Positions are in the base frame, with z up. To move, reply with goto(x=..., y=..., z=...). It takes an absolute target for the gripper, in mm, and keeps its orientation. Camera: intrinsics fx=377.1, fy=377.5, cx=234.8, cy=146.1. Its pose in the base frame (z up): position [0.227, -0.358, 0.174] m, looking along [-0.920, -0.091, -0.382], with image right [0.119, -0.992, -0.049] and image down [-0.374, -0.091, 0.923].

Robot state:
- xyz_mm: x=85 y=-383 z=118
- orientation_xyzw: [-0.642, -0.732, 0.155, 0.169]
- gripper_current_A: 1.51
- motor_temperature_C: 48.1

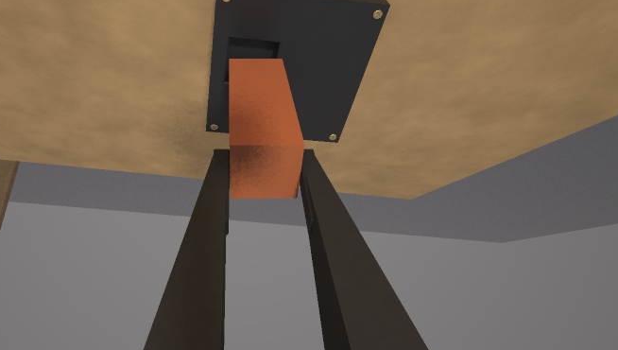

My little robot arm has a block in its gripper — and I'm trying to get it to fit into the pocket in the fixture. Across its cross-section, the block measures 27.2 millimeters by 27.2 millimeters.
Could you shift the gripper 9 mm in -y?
goto(x=85, y=-392, z=118)

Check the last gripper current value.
1.51 A

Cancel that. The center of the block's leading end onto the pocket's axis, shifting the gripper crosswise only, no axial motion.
goto(x=80, y=-383, z=120)
